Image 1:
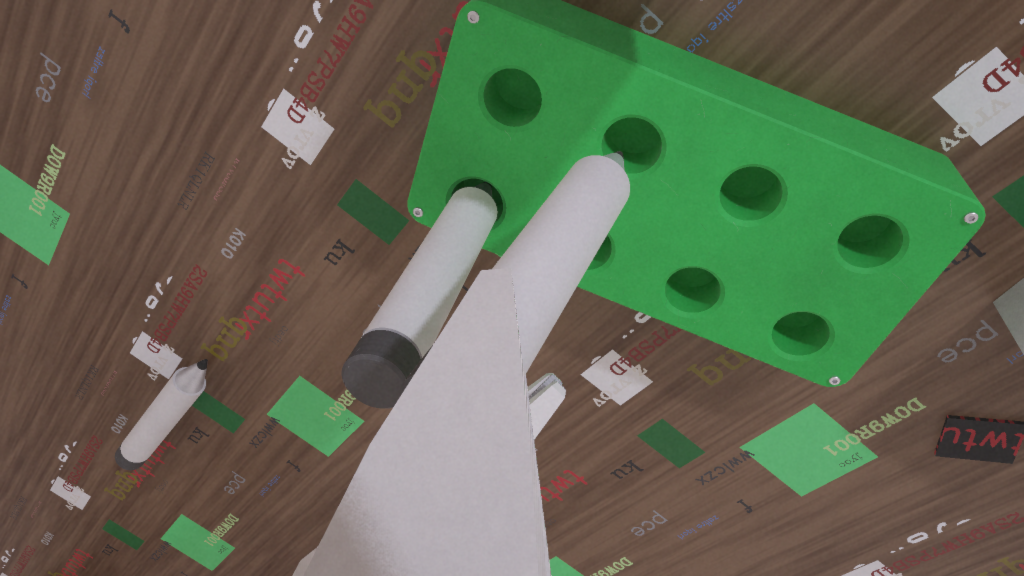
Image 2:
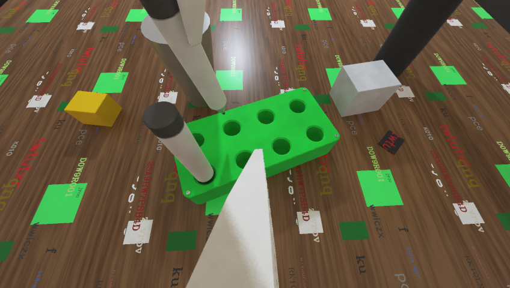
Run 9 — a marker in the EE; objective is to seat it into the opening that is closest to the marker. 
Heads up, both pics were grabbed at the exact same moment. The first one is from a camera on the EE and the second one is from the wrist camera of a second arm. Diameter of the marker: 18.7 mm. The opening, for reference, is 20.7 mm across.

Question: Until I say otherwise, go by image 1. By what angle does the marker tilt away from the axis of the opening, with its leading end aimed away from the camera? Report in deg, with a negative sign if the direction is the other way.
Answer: -2
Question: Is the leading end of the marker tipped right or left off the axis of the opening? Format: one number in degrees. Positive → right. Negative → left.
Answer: 10
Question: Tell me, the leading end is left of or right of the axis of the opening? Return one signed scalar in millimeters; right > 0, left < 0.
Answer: -3.1
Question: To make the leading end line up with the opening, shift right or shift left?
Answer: Right
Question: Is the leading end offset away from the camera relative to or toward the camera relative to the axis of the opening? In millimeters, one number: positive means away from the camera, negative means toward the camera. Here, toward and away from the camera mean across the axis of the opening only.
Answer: -6.5
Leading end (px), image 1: [620, 153]
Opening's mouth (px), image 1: [631, 147]
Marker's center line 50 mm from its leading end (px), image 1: [570, 227]
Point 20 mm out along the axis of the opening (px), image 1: [626, 171]
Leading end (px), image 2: [224, 113]
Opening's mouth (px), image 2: [231, 127]
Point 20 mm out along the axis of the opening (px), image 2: [229, 117]
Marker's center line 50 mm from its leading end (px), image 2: [207, 84]
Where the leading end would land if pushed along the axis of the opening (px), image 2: [226, 125]
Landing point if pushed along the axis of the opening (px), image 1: [626, 128]
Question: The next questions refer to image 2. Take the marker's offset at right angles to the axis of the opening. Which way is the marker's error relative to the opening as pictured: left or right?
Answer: Left
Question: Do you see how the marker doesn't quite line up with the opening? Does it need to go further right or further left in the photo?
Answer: It needs to go further right.
